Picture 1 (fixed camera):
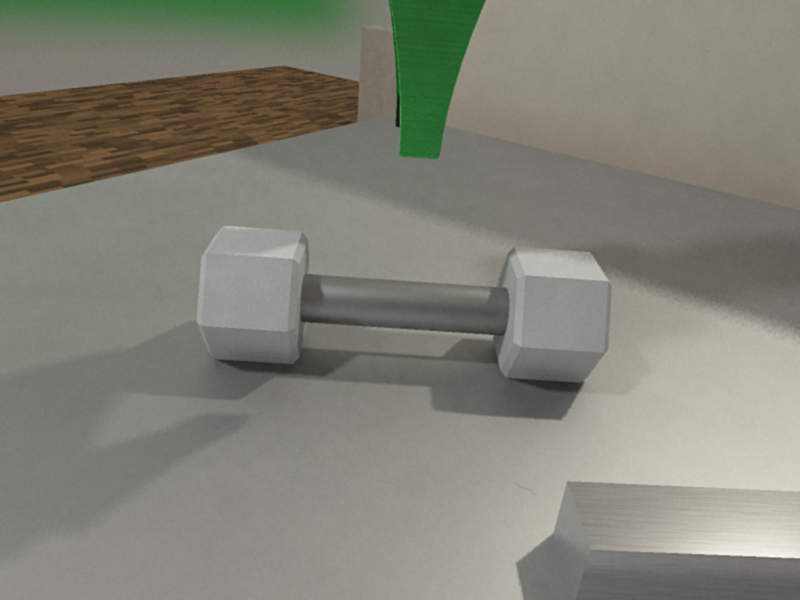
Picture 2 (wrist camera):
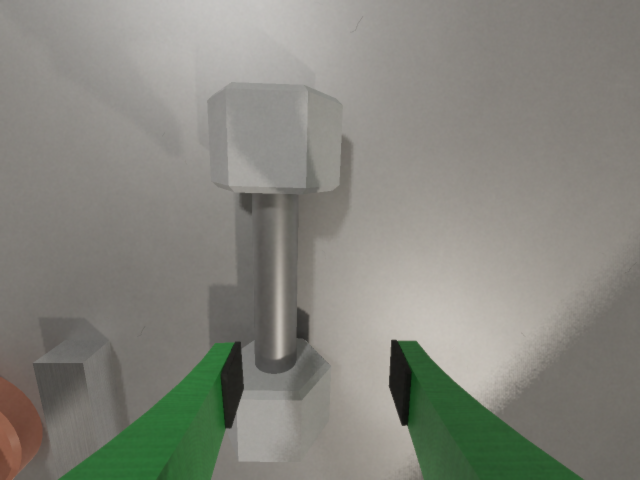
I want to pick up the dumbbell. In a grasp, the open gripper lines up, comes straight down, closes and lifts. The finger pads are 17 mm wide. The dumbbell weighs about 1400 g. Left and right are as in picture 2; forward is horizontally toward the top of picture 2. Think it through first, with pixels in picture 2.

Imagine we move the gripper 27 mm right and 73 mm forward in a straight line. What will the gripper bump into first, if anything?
Path of the gripper's tip: (316, 363) to (414, 123)
Height above the table: 105 mm to 105 mm
Nothing is in the way.
Answer: Nothing
